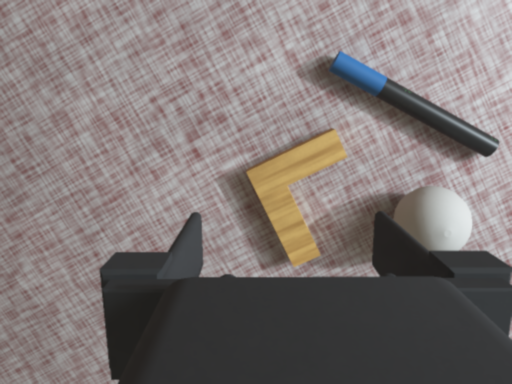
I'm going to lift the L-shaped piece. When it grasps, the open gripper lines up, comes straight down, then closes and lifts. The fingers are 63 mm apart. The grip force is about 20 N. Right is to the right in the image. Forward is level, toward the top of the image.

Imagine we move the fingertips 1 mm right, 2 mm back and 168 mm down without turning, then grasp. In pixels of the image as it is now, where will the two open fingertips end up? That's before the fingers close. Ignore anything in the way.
[234, 170] and [315, 170]

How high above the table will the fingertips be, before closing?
11 mm

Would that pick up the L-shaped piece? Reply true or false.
false

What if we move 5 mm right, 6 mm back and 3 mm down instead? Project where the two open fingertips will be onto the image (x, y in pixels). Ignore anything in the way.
[218, 252] and [383, 251]

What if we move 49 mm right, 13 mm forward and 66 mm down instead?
[312, 175] and [432, 174]

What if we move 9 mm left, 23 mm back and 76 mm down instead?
[207, 233] and [317, 232]

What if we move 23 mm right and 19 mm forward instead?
[263, 191] and [438, 190]

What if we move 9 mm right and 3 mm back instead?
[227, 246] and [396, 245]

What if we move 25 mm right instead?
[270, 240] and [440, 239]

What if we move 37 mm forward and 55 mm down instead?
[216, 129] and [345, 128]

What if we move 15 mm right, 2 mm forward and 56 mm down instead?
[248, 199] and [373, 198]
